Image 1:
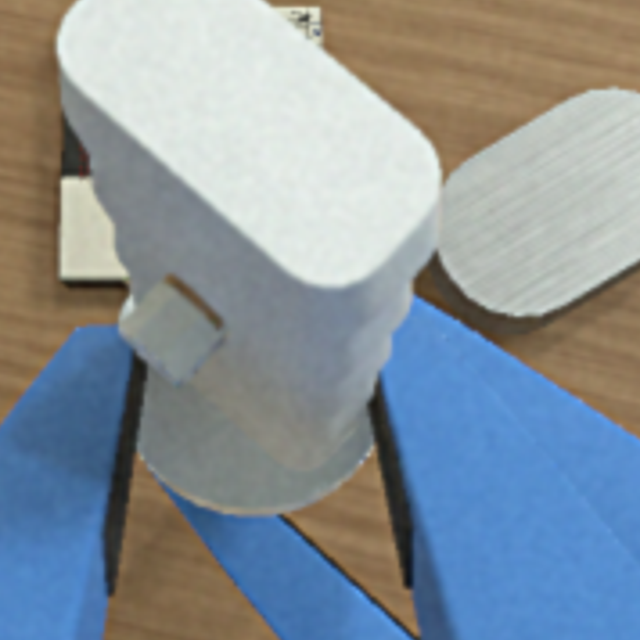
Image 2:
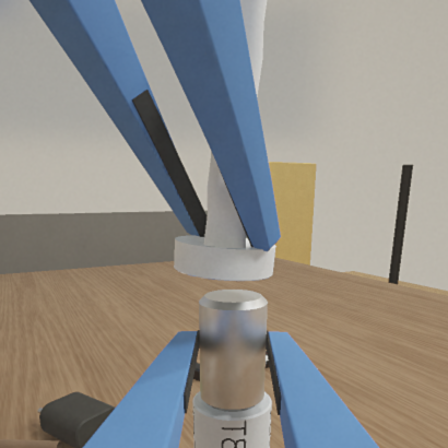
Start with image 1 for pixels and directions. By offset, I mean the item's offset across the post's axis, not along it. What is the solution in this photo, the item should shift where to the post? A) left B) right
A
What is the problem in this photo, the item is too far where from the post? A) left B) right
B
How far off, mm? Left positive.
-3 mm
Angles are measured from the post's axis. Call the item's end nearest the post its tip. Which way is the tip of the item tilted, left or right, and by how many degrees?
Left, 3 degrees
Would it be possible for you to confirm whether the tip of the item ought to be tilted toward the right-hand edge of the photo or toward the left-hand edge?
It ought to be tilted toward the right-hand edge.
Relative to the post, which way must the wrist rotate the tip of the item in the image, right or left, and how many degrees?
Right, 3 degrees
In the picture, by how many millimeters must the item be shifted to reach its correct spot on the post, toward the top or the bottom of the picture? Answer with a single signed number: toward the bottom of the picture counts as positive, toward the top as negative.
-7 mm
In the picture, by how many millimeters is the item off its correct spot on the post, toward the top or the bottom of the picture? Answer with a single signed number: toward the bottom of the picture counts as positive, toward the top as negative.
+7 mm
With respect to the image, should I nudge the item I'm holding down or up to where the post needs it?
up
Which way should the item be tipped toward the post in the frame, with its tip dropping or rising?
rising
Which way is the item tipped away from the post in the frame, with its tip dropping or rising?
dropping
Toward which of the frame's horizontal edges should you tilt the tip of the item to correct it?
Toward the top edge
